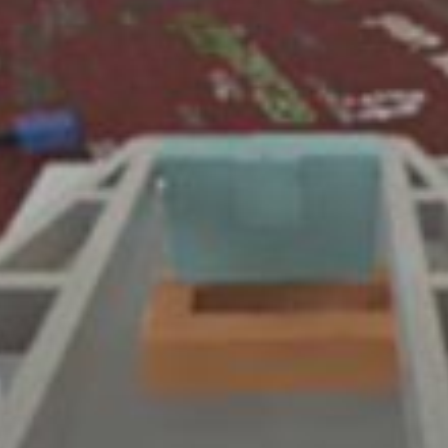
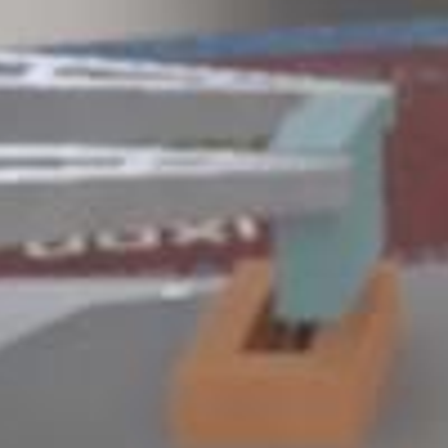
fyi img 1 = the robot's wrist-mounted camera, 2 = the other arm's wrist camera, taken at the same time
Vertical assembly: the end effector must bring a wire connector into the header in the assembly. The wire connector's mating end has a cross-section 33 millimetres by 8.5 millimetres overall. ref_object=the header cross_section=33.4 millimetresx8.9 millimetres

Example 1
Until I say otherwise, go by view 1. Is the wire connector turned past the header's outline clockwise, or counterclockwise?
clockwise

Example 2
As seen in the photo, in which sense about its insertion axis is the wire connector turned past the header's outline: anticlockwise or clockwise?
clockwise

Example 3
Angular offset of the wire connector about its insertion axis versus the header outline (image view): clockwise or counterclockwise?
clockwise

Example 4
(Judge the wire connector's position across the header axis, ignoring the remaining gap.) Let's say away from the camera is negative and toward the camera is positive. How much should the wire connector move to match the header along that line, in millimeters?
+5 mm

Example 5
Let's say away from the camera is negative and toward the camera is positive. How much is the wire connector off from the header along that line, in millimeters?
-5 mm

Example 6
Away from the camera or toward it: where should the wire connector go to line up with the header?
Toward it

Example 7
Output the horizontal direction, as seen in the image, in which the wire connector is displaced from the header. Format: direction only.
left
